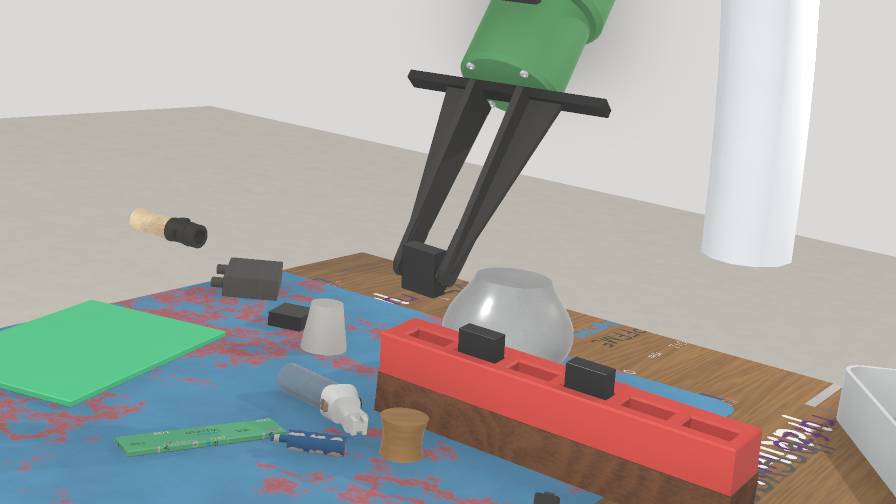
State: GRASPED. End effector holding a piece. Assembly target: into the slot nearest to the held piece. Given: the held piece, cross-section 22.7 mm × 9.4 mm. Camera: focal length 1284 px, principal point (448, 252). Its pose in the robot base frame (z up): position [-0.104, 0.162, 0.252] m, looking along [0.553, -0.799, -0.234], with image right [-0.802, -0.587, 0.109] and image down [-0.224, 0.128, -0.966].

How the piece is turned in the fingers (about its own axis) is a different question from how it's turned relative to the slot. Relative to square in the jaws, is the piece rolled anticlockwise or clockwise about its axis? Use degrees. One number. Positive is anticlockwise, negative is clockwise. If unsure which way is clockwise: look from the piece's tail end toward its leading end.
-9
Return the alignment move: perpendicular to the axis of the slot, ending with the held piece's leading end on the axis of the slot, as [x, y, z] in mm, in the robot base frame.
[-13.2, 8.6, -1.0]
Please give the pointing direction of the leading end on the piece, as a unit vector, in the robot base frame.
[0.00, -0.12, -0.99]
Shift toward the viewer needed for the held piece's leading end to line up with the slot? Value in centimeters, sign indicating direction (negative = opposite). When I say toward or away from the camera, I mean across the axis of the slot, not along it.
1.48
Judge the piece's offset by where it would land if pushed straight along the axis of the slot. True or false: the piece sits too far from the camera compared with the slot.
True
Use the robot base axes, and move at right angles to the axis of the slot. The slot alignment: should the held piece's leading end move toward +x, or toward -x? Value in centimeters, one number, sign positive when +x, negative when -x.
-1.32
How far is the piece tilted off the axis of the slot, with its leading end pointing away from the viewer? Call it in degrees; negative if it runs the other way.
0
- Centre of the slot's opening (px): (431, 336)
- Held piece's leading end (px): (422, 291)
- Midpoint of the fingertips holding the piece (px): (420, 279)
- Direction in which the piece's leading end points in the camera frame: [-0.04, 0.94, 0.33]
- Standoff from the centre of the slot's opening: 2.00 cm
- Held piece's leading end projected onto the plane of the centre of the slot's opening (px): (421, 325)
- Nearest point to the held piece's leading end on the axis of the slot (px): (432, 301)
